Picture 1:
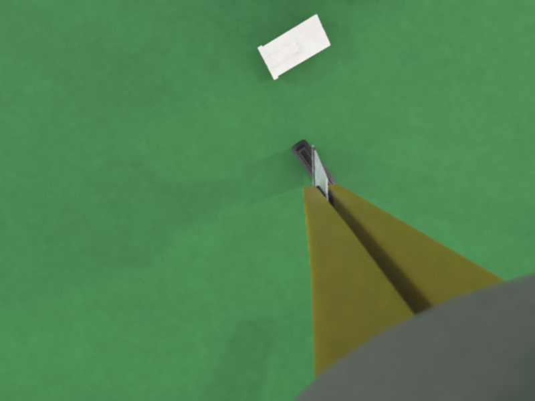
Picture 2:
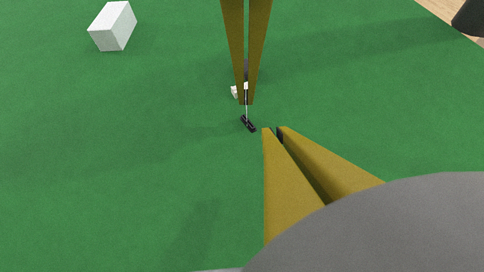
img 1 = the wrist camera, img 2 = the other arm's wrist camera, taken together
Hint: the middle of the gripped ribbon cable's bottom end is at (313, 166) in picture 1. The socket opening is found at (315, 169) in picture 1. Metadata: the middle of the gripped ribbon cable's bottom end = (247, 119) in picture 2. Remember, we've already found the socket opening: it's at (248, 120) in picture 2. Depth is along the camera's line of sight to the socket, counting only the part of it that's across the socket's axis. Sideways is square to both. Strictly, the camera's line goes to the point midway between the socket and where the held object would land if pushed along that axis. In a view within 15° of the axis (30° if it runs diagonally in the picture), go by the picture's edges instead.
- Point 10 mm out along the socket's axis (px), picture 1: (317, 174)
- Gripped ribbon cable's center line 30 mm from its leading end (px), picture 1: (320, 187)
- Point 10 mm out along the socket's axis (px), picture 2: (247, 115)
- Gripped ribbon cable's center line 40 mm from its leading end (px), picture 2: (245, 97)
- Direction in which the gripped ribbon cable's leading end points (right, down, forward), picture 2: [0.06, 0.55, 0.83]
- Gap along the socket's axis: 1.2 mm
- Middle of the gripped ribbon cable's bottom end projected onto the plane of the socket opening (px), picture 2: (247, 119)
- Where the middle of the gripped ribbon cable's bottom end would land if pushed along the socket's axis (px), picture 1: (313, 165)

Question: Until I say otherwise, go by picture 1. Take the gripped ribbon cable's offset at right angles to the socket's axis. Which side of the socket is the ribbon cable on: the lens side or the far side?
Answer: the lens side

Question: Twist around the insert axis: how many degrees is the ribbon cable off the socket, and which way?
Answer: 33°, clockwise

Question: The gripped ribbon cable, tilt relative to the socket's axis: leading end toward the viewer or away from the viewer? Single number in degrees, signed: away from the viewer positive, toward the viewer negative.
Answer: -1

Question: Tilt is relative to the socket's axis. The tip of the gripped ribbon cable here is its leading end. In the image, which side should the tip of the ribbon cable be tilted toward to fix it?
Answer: Left

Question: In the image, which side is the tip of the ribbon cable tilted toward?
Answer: Right
